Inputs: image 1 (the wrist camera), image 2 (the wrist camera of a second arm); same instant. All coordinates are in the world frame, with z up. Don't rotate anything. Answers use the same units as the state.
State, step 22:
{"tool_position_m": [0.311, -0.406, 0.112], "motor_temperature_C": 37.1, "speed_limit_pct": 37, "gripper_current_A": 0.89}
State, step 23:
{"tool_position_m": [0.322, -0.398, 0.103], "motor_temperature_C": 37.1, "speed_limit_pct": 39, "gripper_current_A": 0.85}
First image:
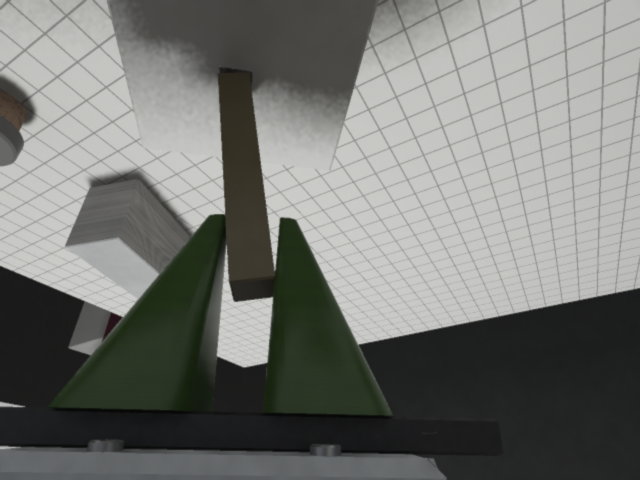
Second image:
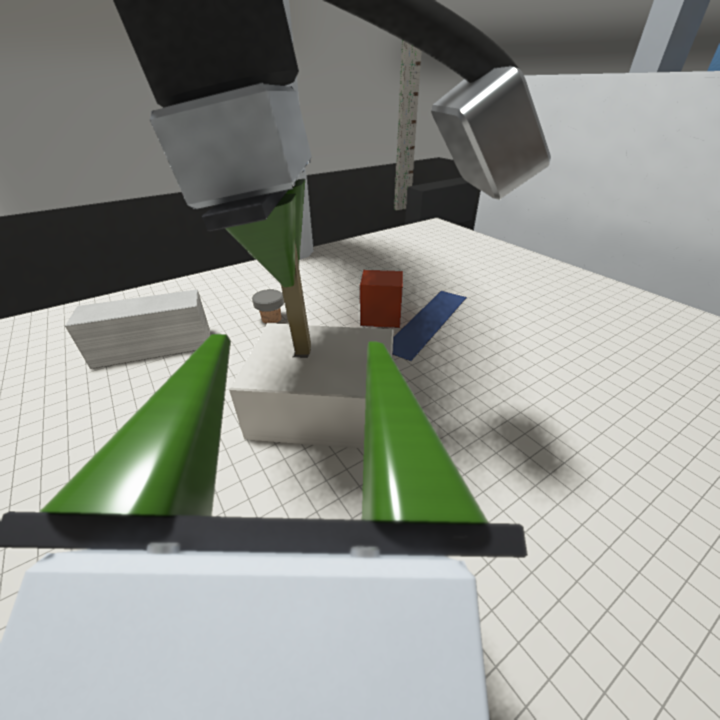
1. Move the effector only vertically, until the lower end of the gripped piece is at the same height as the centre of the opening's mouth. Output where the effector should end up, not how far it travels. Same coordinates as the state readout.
[0.322, -0.398, 0.100]
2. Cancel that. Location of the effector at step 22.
[0.311, -0.406, 0.112]
